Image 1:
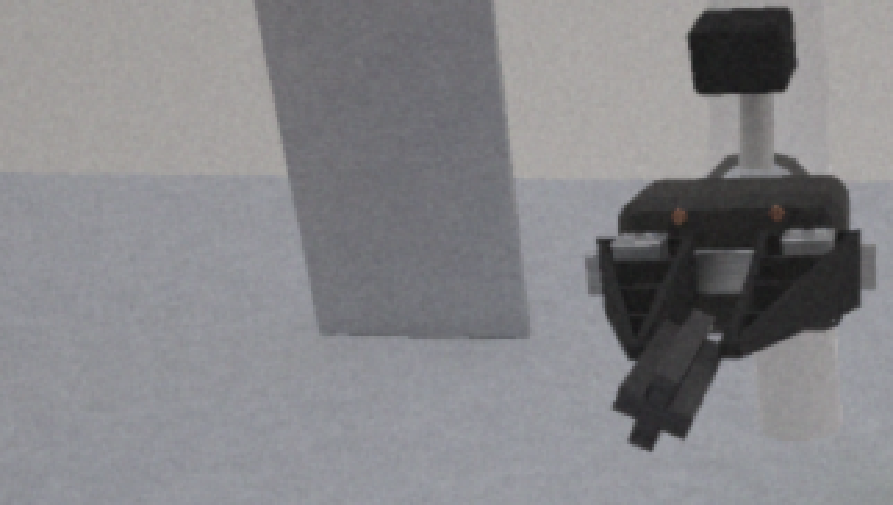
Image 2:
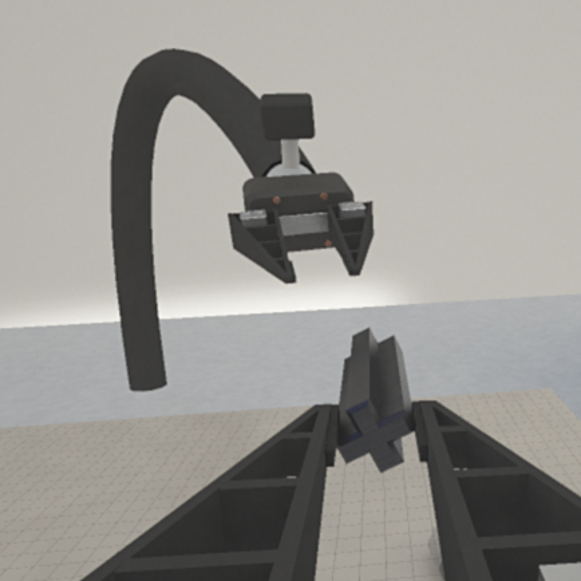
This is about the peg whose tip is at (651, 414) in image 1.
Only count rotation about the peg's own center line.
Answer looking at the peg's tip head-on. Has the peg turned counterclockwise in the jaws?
No

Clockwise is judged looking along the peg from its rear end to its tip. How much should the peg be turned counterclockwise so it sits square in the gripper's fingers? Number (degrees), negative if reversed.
-25.3

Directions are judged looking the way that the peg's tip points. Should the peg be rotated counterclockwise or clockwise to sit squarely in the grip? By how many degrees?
Clockwise, 25.3°
